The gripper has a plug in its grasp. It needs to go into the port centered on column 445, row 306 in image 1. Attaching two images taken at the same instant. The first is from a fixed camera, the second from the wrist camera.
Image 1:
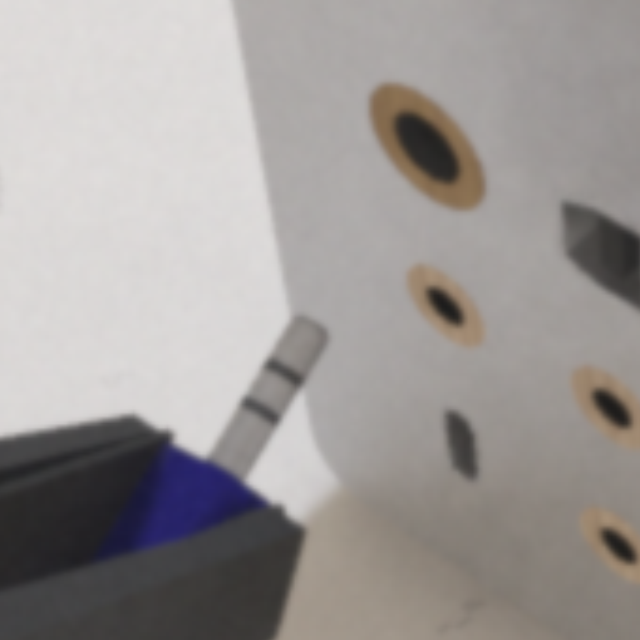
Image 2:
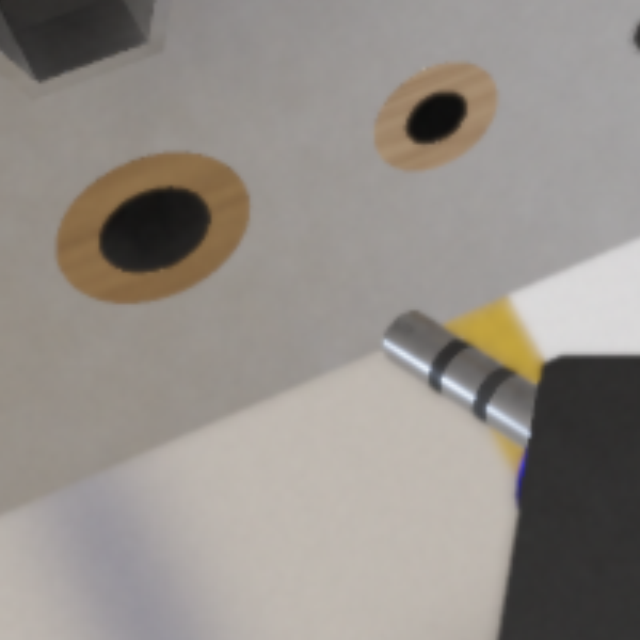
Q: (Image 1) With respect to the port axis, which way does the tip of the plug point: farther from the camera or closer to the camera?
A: Closer
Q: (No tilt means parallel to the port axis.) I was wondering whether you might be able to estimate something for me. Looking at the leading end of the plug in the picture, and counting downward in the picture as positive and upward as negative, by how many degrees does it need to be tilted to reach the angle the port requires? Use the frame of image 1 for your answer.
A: +16°
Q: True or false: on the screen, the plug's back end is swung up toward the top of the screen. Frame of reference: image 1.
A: False
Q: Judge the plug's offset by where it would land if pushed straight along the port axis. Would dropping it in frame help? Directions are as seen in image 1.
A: Yes
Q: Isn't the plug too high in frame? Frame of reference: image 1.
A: Yes
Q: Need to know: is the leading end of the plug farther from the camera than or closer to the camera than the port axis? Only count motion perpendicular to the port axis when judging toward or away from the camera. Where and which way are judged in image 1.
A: Closer
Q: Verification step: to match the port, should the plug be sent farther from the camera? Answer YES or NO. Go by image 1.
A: YES
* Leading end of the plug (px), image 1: (313, 323)
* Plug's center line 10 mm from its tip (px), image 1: (247, 432)
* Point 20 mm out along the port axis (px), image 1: (280, 458)
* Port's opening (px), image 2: (436, 117)
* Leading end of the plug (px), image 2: (398, 333)
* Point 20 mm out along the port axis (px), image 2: (588, 342)
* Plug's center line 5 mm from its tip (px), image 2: (460, 372)
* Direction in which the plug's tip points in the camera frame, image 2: [-0.76, -0.49, 0.42]
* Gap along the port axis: 13.0 mm
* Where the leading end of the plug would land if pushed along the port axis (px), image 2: (309, 186)
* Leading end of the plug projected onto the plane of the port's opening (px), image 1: (423, 224)
